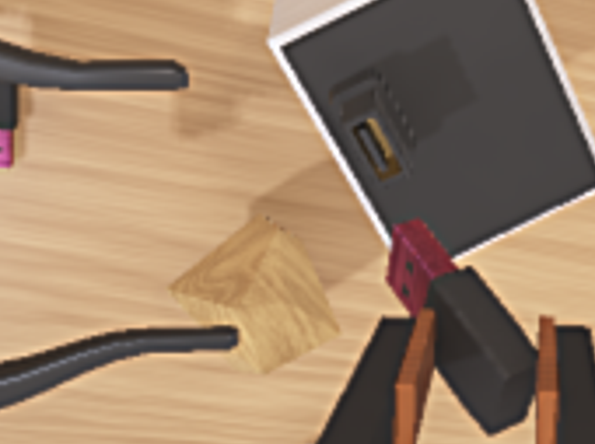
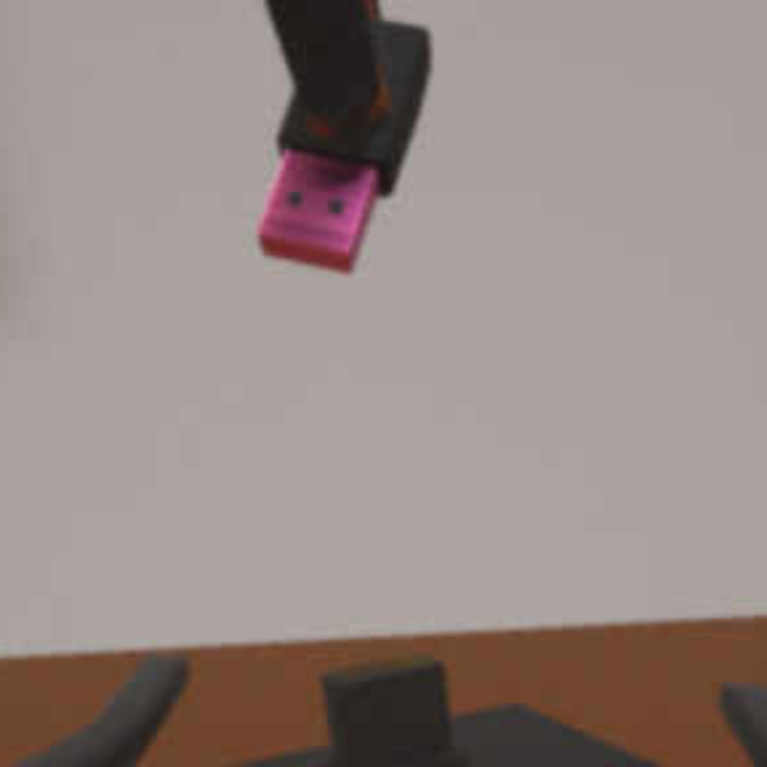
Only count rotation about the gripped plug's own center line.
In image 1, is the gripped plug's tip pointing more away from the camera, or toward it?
away

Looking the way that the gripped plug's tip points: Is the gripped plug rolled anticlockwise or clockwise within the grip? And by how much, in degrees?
12° clockwise

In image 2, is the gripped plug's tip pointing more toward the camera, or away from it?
toward

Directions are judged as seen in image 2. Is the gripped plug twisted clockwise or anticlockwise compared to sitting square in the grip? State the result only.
anticlockwise
